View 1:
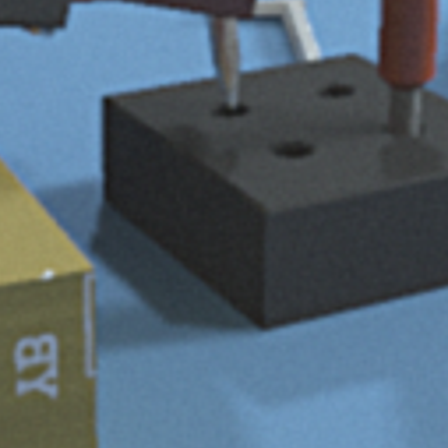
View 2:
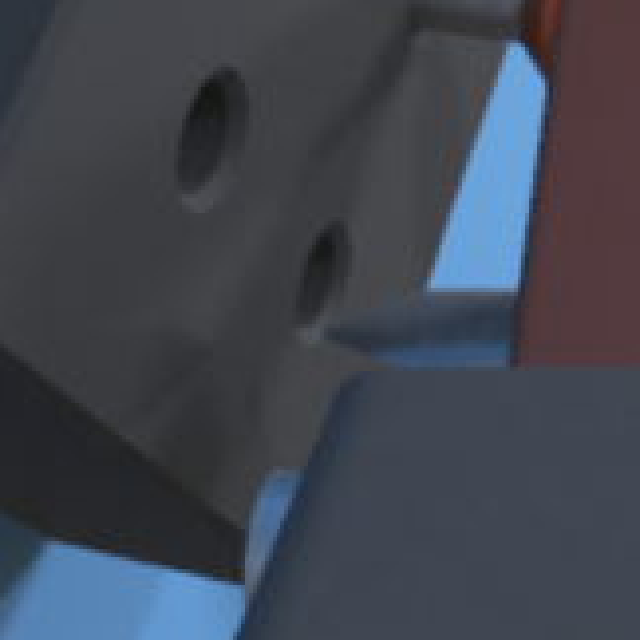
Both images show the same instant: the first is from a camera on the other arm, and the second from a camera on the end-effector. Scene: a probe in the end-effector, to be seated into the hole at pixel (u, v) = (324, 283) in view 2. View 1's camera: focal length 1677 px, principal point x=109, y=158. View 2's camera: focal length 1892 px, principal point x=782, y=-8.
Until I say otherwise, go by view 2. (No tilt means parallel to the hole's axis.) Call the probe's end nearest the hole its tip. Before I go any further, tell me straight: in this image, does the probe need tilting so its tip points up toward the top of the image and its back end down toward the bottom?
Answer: Yes
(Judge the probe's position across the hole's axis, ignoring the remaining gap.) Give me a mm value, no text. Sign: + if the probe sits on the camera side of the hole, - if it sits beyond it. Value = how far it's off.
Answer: 9.7
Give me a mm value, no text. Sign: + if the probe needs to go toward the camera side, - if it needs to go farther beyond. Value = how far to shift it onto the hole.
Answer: -9.7
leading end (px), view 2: x=328, y=332
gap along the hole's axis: 0.0047 m
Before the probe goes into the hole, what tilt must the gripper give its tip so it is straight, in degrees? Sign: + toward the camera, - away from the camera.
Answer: +21°
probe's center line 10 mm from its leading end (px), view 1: x=224, y=40
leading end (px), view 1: x=232, y=107
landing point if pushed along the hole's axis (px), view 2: x=245, y=315
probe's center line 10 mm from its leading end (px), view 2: x=485, y=334
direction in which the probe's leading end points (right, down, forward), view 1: [0.13, 0.99, 0.00]
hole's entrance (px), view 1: x=292, y=149
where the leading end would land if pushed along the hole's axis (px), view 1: x=232, y=136
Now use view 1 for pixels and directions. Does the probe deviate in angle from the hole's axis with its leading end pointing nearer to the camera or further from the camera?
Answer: nearer
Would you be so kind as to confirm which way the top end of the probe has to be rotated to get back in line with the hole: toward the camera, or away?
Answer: Toward
